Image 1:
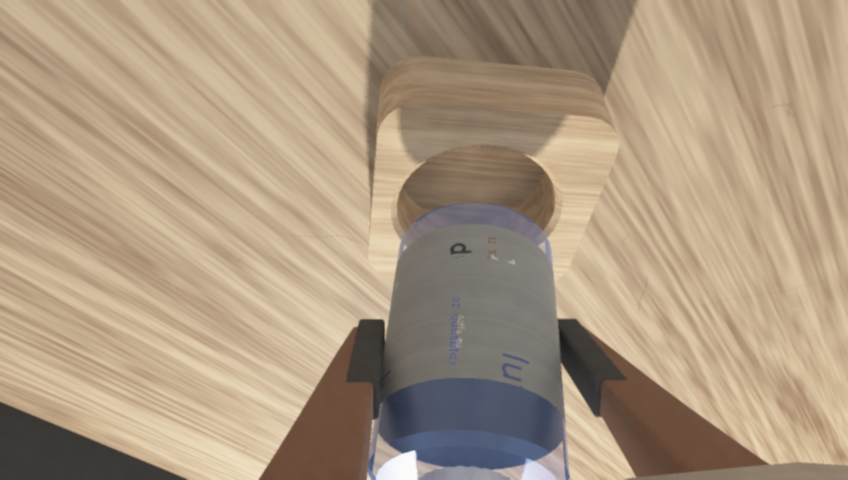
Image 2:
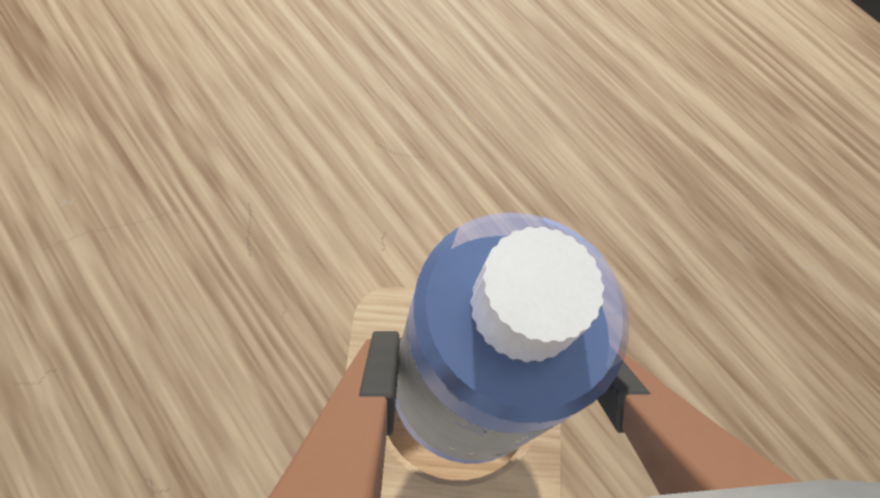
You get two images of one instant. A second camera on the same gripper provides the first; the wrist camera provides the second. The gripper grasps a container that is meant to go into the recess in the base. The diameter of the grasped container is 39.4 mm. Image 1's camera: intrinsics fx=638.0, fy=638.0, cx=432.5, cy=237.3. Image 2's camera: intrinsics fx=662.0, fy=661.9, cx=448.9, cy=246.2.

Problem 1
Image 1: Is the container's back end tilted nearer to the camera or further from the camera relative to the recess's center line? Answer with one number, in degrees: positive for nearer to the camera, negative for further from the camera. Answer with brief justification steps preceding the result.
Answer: Leading end at (474, 252)
50 mm back along its center line: (468, 430)
If it were straight, that would be at (492, 432)
The difference has a component of 2.2 px nearer to the camera
At about 2.25 px/mm, that's 2.2 / 2.25 = 1.0 mm
Its back end leans asin(1.0 / 50) = 1° that way, so its leading end points further from the camera
Answer: 1

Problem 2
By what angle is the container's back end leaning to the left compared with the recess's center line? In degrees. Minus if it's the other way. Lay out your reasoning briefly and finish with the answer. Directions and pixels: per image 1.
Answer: Leading end at (474, 252)
50 mm back along its center line: (468, 430)
If it were straight, that would be at (492, 432)
The difference has a component of 23.4 px to the left
At about 4.84 px/mm, that's 23.4 / 4.84 = 4.8 mm
Its back end leans asin(4.8 / 50) = 6° that way, so its leading end points to the right
Answer: 6

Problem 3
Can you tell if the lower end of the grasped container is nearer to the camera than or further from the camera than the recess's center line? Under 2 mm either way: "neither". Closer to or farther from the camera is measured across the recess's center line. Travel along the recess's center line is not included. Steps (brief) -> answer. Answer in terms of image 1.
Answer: Image 1: leading end at (474, 252), recess at (476, 212)
Image 2: leading end at (467, 385), recess at (458, 396)
Let g be the gap along the axis, d the offset away from image 1's camera, and s the offset to the right in image 1
s ≈ -1.6 mm
In image 1 it looks 10.3 mm out along the axis: 0.7 g + 0.71 d = 10.3
In image 2 it looks 3.3 mm out along the axis: 0.21 g + 0.89 d - 0.4 s = 3.3
Solving: g = 15.4 mm, d = -0.6 mm
Answer: neither

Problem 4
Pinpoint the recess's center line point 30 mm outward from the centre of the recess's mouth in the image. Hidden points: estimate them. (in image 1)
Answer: (485, 297)

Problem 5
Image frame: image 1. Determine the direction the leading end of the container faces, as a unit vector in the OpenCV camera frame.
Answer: [0.07, -0.72, 0.69]

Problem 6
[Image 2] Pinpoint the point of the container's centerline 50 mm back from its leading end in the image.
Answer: (510, 327)

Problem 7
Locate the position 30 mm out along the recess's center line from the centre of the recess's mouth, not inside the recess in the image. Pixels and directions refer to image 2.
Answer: (464, 369)

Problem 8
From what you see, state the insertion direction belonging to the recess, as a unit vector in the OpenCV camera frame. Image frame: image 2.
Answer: [-0.04, 0.42, 0.91]

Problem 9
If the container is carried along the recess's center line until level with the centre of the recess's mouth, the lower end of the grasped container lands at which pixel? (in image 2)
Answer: (464, 398)

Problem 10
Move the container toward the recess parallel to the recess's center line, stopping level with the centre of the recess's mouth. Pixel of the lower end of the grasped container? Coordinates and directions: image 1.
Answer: (470, 211)

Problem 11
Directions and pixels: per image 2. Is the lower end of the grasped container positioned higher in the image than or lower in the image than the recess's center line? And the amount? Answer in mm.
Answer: Lower, 0.5 mm
